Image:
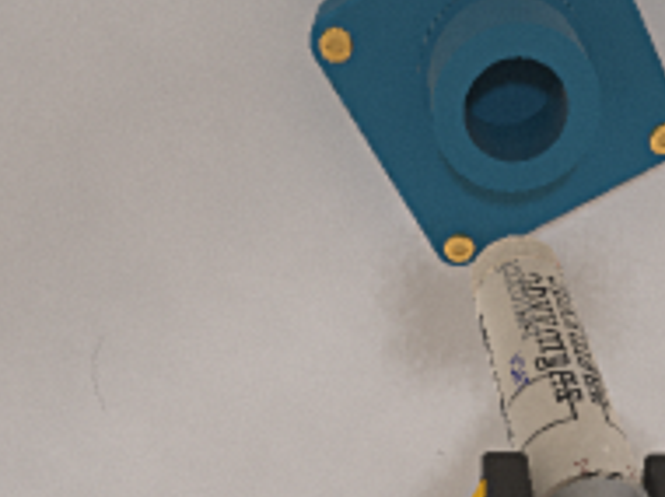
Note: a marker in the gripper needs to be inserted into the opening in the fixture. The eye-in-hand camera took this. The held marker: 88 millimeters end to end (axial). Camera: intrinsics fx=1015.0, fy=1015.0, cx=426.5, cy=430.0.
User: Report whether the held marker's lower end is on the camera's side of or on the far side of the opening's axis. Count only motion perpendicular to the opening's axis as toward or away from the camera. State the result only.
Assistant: far side
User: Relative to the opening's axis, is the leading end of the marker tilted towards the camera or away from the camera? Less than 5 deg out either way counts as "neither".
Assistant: towards
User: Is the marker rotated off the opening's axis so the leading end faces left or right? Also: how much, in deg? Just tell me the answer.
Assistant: 3 deg left
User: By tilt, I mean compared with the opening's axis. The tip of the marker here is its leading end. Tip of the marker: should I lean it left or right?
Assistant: Right.
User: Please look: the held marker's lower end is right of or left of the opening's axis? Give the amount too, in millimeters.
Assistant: 6.9 mm left
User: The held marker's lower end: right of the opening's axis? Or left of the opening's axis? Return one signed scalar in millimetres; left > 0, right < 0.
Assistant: 6.9
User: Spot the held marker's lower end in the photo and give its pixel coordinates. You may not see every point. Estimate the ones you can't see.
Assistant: (514, 272)
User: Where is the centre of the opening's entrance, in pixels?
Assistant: (515, 111)
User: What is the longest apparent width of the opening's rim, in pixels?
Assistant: 108
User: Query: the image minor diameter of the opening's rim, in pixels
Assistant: 102
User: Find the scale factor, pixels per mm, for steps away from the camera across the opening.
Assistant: 5.5
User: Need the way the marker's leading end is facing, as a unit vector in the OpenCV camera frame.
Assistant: [-0.10, -0.65, 0.75]
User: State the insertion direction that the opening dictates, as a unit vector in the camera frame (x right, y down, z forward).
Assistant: [-0.02, -0.58, 0.82]
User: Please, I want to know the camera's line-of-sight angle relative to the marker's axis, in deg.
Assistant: 34
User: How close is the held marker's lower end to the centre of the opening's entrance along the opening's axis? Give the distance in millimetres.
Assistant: 8.8 mm
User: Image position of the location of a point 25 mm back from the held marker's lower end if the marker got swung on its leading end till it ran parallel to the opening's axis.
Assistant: (527, 339)
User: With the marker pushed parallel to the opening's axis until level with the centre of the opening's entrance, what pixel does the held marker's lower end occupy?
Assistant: (510, 252)
